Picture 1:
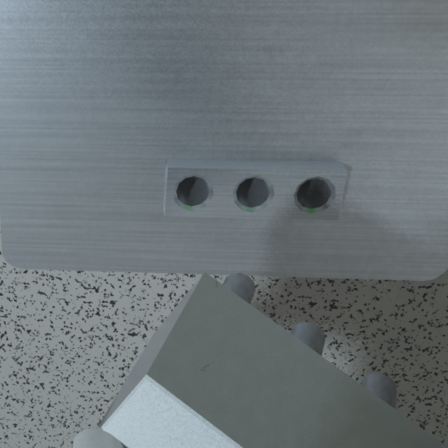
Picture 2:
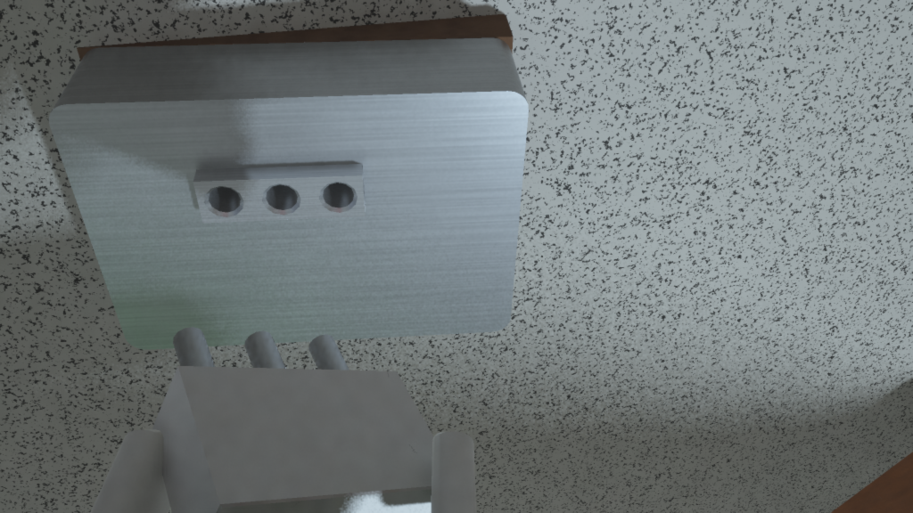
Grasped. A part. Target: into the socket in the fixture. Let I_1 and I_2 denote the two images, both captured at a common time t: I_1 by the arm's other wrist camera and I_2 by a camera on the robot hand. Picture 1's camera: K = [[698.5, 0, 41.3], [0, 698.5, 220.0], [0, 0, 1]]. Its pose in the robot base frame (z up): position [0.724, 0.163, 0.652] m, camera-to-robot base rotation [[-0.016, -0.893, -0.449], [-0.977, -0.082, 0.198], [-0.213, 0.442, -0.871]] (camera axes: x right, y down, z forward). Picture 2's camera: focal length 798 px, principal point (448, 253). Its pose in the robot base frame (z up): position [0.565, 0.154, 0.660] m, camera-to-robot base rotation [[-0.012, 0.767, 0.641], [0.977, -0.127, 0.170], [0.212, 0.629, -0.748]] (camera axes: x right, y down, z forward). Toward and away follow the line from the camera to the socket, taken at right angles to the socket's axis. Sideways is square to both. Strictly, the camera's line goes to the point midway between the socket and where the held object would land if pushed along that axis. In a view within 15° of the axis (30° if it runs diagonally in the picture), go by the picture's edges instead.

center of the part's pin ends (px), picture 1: (307, 336)
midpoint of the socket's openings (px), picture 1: (253, 194)
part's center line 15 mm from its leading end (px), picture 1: (292, 396)
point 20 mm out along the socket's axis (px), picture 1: (274, 241)
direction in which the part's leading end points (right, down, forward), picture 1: [0.44, -0.38, 0.81]
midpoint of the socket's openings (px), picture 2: (281, 199)
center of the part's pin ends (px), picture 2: (258, 341)
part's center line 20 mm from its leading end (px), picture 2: (295, 430)
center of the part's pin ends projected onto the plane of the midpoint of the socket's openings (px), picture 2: (279, 189)
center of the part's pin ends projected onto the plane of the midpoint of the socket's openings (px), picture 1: (252, 206)
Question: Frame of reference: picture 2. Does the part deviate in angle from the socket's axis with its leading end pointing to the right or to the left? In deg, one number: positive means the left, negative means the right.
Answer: 21
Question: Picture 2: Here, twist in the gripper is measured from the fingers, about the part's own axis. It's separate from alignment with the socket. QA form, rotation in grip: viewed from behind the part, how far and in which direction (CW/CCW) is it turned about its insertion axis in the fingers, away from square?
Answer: 29° CW
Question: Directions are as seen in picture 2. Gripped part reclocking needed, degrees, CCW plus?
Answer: +29°
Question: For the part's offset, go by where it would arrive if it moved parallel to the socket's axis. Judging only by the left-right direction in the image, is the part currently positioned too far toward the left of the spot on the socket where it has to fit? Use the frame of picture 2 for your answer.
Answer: Yes
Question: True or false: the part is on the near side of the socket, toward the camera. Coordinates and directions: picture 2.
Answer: True
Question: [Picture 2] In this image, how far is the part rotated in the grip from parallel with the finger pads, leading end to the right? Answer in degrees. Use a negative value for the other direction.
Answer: -26
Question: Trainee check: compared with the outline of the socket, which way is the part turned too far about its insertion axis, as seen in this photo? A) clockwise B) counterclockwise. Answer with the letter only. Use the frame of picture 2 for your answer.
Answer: A
